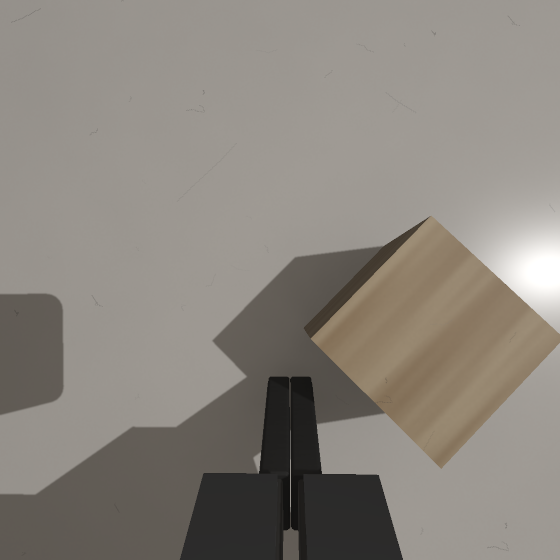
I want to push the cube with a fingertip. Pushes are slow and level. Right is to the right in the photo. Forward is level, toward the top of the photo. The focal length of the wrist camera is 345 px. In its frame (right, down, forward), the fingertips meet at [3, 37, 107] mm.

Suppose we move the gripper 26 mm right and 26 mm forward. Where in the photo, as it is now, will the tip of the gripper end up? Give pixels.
[372, 314]

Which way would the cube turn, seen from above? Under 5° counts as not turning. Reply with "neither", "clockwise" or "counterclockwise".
clockwise
